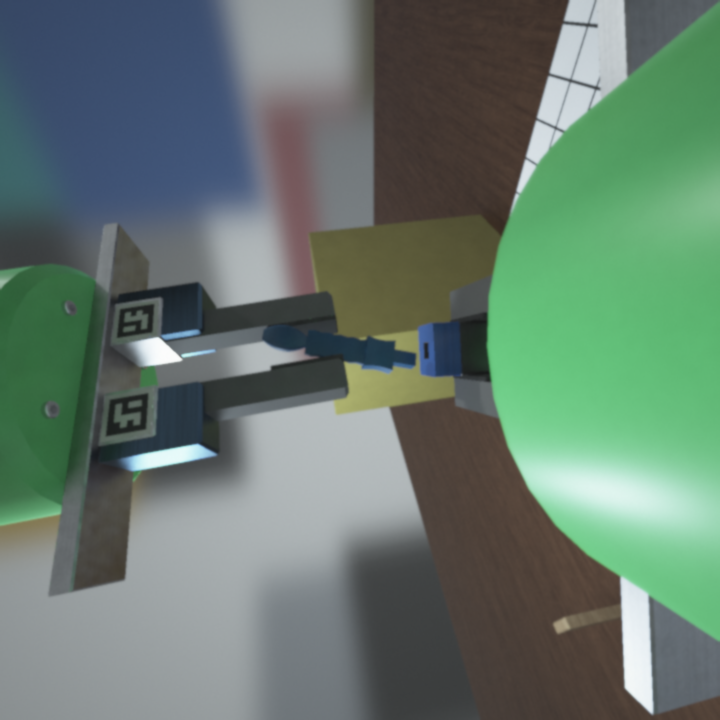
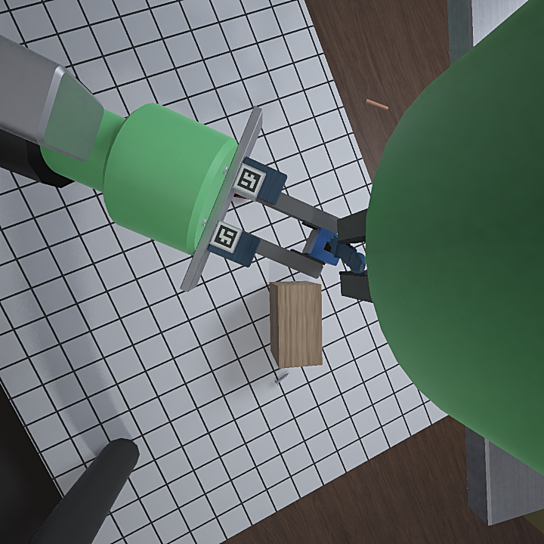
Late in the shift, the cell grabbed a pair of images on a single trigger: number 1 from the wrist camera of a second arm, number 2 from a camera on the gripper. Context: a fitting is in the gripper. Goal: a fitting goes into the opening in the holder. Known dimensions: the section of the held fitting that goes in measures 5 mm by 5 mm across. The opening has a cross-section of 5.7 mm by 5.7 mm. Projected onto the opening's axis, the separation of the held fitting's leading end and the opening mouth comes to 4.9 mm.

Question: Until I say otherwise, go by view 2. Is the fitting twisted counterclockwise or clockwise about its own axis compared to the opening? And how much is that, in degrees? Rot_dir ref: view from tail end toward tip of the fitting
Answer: Hard to tell from this view: probably between 6 deg clockwise and 25 deg counterclockwise. I'd look again from closer, or from another side.
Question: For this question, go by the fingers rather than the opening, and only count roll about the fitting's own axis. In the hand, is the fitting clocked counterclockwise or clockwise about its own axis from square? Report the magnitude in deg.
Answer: Unclear from this view: somewhere between 32 deg clockwise and 0 deg. I'd look again from closer, or from another side.
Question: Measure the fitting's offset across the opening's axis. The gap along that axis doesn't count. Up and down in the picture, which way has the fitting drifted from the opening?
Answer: Up
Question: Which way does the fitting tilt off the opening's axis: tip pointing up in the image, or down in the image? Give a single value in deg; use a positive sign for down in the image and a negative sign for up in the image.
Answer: -11
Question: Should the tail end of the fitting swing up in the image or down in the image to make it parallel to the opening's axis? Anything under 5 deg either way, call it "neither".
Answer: up
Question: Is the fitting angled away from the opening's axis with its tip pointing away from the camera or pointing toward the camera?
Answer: away
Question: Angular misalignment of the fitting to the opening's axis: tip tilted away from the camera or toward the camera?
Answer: away
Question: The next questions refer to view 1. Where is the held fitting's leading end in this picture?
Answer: [414, 361]
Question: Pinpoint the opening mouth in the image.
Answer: [426, 350]
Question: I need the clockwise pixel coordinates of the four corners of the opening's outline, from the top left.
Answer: [423, 343], [428, 342], [428, 358], [424, 358]
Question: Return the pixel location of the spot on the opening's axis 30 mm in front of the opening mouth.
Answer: [346, 354]
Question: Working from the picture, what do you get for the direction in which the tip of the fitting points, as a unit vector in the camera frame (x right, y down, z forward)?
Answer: [0.98, 0.17, 0.14]
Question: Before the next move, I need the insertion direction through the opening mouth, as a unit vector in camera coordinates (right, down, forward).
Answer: [0.99, -0.05, 0.11]
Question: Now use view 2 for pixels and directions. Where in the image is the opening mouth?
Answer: [329, 247]
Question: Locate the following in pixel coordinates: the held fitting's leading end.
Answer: [334, 241]
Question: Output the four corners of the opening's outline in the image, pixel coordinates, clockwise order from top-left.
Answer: [327, 241], [334, 244], [331, 253], [323, 249]
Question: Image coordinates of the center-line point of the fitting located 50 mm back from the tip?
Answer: [358, 263]
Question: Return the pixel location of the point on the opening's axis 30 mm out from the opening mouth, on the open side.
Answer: [347, 248]
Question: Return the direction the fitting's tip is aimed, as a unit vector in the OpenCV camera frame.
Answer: [0.00, -0.31, 0.95]
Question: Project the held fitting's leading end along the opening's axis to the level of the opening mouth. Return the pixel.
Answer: [331, 241]
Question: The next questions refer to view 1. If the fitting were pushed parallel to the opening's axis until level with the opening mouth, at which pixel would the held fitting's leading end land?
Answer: [426, 360]
